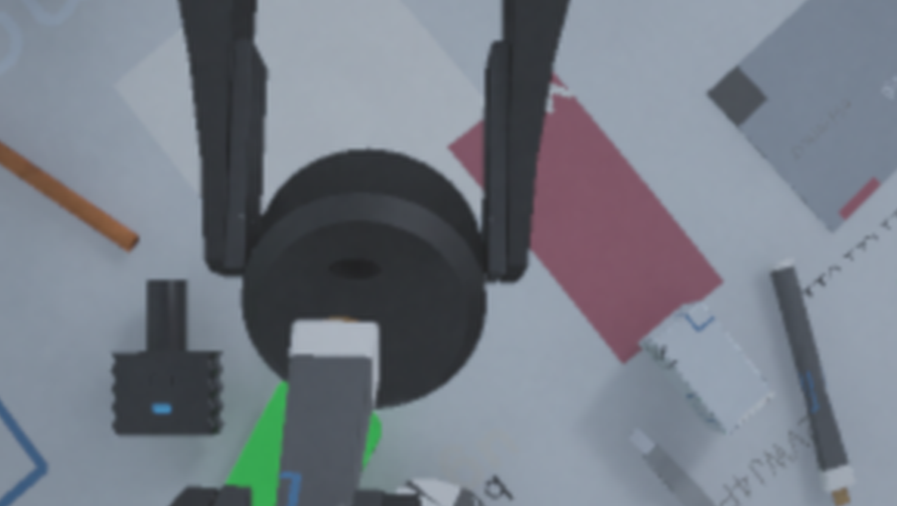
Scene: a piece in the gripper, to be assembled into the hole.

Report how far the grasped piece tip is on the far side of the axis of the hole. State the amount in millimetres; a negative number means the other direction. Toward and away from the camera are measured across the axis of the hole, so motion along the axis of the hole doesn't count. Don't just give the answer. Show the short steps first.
Leading end at (340, 325), hole at (354, 269)
Gap along the axis ≈ 10.5 mm
Pushed straight in, it lands at (346, 279)
Its miss has a component of 11.0 px to the far side
Scale that way ≈ 8.01 px/mm
Offset = 11.0 / 8.01 = 1.4 mm
Answer: +1.4
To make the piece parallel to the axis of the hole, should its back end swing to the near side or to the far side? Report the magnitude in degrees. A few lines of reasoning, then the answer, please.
Leading end at (340, 325)
20 mm back along its center line: (324, 438)
If it were straight, that would be at (324, 437)
The difference has a component of 0.8 px to the far side
At about 9.17 px/mm, that's 0.8 / 9.17 = 0.1 mm
Its back end leans asin(0.1 / 20) = 0° that way
Answer: 0°
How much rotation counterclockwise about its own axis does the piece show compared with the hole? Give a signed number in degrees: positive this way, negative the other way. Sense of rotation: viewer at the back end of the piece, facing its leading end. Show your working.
Across its leading end, its midline runs from (317, 325) to (363, 326)
Matched to the hole, that would run from (317, 325) to (363, 326)
So it's rolled about 0°
Answer: 0
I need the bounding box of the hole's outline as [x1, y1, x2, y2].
[329, 258, 379, 279]
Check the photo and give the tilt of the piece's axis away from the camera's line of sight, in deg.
30
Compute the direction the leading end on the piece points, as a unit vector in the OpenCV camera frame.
[0.00, -0.52, 0.85]
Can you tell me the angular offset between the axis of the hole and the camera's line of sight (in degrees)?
27
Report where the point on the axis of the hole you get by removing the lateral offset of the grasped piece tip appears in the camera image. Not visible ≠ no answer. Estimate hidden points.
(348, 315)
